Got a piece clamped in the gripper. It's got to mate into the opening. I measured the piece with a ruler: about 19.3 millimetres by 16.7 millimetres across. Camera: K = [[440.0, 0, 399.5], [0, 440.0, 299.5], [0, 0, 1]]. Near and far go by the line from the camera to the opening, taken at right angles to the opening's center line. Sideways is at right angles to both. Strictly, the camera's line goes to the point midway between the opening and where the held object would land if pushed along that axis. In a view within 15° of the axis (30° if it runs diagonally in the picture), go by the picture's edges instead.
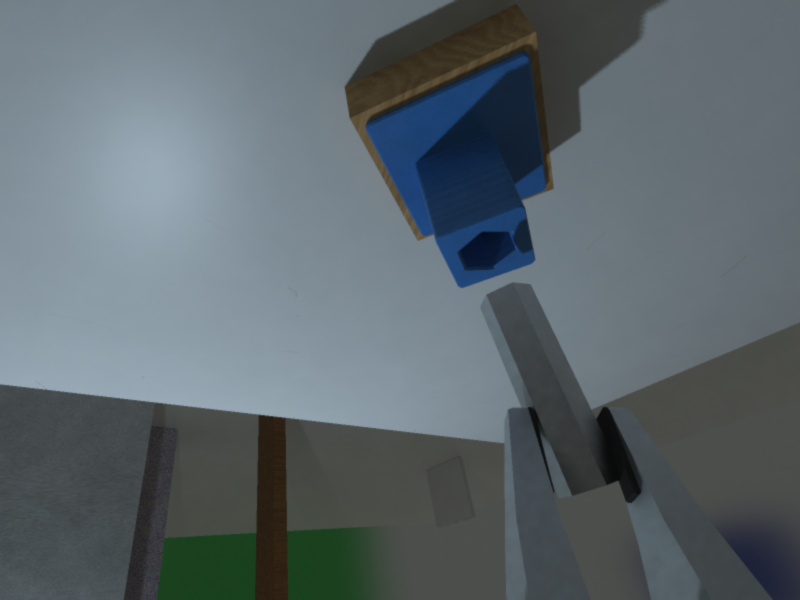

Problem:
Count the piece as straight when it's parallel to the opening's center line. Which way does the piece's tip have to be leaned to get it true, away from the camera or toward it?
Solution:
Away
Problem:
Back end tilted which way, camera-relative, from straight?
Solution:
Away from the camera.
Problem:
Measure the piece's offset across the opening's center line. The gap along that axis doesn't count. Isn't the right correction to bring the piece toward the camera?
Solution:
Yes
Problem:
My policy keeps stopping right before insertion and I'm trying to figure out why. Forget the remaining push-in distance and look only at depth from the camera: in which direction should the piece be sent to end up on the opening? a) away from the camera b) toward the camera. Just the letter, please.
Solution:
b
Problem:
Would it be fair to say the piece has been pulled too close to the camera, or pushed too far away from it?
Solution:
pushed
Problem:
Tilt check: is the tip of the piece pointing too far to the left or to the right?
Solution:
left
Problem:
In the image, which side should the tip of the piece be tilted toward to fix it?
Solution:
Right
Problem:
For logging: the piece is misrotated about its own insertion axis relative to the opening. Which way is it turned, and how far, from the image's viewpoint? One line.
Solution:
clockwise 23.1 degrees
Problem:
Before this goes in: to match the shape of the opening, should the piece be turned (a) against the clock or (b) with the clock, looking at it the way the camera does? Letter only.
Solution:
a
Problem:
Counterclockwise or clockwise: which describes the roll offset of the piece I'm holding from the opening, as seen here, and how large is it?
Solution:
Clockwise, 23.1°.
